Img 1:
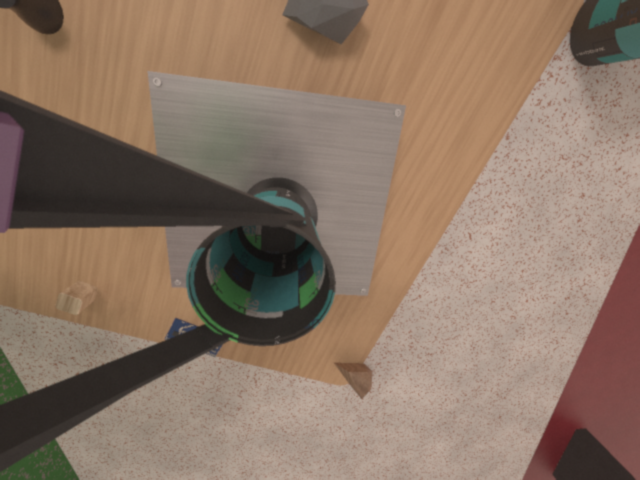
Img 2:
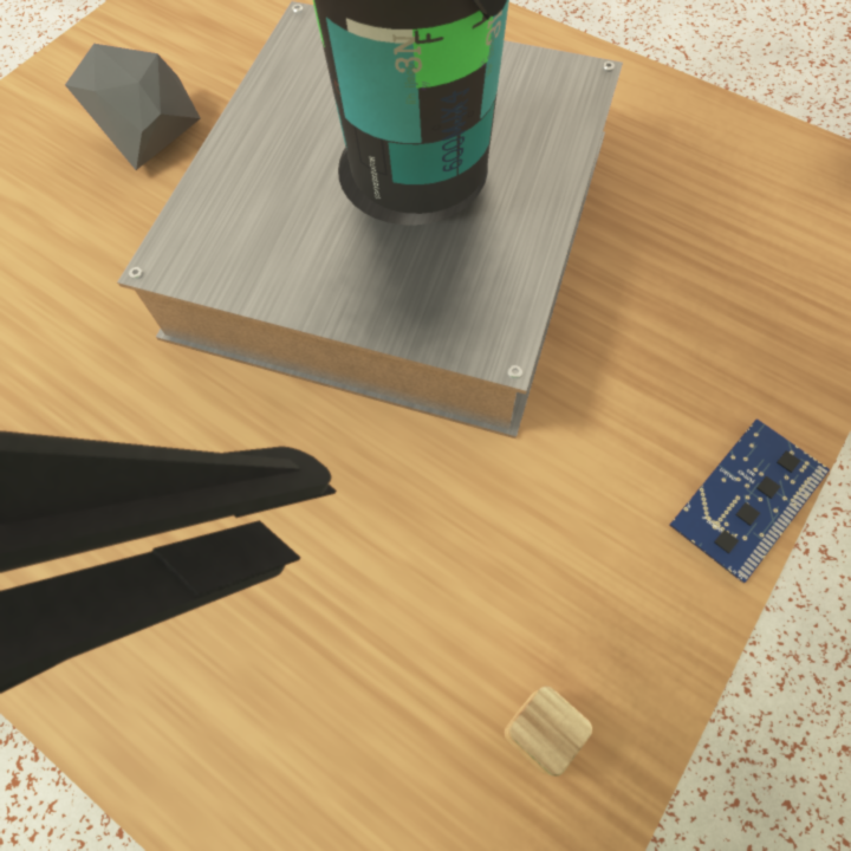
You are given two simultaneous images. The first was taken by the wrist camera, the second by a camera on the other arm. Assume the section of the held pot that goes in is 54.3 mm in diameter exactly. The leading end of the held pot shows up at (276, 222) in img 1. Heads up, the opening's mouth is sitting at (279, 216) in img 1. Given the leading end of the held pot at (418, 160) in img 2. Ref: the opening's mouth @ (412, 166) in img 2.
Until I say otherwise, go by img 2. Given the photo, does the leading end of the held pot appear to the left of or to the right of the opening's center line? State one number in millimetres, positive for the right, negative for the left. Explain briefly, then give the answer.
Tip at (418, 160), opening at (412, 166)
Gap along the axis ≈ 5.5 mm
Pushed straight in, it lands at (419, 171)
Its miss has a component of 6.2 px to the right
Scale that way ≈ 2.47 px/mm
Offset = 6.2 / 2.47 = 2.5 mm
Answer: 2.5
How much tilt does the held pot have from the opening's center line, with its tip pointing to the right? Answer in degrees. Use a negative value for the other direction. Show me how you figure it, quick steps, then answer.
Tip at (418, 160)
50 mm back along its center line: (413, 43)
If it were straight, that would be at (413, 43)
The difference has a component of 0.4 px to the right
At about 3.03 px/mm, that's 0.4 / 3.03 = 0.1 mm
Its back end leans asin(0.1 / 50) = 0° that way
Answer: 0
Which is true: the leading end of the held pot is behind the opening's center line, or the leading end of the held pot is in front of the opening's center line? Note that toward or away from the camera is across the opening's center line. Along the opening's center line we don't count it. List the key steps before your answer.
Img 2: tip at (418, 160), opening at (412, 166)
Img 1: tip at (276, 222), opening at (279, 216)
Let g be the gap along the axis, d the offset away from img 2's camera, and s the offset to the right in img 2
s ≈ 2.5 mm
In img 2 it looks 2.0 mm out along the axis: 0.72 g + 0.7 d = 2.0
In img 1 it looks -1.3 mm across the axis (right is positive): 0.89 d + 0.46 s = -1.3
Solving: g = 5.5 mm, d = -2.8 mm
Answer: in front
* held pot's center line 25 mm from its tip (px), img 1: (274, 234)
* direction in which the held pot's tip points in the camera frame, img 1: [-0.08, -0.38, 0.92]
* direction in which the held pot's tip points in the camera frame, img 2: [0.03, 0.42, 0.91]
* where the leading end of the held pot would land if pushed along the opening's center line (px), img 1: (277, 220)
